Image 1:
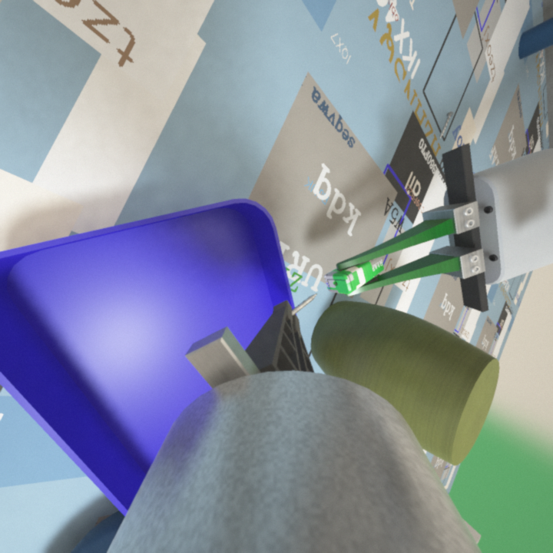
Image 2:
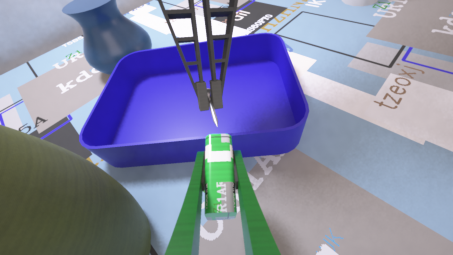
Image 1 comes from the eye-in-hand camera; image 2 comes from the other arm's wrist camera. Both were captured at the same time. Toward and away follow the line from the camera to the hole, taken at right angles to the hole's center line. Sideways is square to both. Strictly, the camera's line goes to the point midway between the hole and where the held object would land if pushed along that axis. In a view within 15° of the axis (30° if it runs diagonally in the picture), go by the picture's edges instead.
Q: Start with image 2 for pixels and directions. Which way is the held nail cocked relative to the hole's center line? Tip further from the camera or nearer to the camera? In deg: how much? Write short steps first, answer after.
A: Tip at (217, 126)
30 mm back along its center line: (209, 99)
If it were straight, that would be at (216, 94)
The difference has a component of 4.1 px further from the camera
At about 0.88 px/mm, that's 4.1 / 0.88 = 4.7 mm
Its rear end leans asin(4.7 / 30) = 9° that way, so its tip points nearer to the camera
=> 9 degrees nearer
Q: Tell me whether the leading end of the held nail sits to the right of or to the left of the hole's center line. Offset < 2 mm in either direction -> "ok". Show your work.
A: Tip at (217, 126), hole at (220, 142)
Gap along the axis ≈ 14.9 mm
Pushed straight in, it lands at (217, 146)
Its miss has a component of 2.3 px to the left
Scale that way ≈ 1.58 px/mm
Offset = 2.3 / 1.58 = 1.5 mm
=> ok
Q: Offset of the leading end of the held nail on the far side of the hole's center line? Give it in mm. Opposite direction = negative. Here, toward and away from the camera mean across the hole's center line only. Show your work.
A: Image 2: tip at (217, 126), hole at (220, 142)
Image 1: tip at (317, 293), hole at (335, 283)
Let g be the gap along the axis, d the offset away from image 2's camera, and s the offset to the right in image 2
s ≈ -1.4 mm
In image 2 it looks 10.9 mm out along the axis: 0.87 g - 0.48 d = 10.9
In image 1 it looks 14.3 mm out along the axis: 0.76 g + 0.58 d - 0.28 s = 14.3
Solving: g = 15.0 mm, d = 4.4 mm
=> 4.4
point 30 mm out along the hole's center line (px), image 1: (305, 302)
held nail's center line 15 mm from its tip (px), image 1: (301, 305)
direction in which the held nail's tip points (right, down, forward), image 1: [0.78, -0.55, 0.29]
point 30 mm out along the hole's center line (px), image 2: (218, 105)
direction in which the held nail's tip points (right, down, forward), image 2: [0.24, 0.72, -0.66]
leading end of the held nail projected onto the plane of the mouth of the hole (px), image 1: (331, 284)
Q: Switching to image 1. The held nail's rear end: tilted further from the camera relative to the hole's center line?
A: yes
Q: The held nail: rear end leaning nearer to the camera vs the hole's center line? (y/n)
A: no
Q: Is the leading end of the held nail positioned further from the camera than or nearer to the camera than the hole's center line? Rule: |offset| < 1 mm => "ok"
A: further
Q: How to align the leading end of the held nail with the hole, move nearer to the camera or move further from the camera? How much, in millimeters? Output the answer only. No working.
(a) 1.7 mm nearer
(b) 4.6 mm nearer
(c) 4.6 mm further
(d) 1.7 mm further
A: b
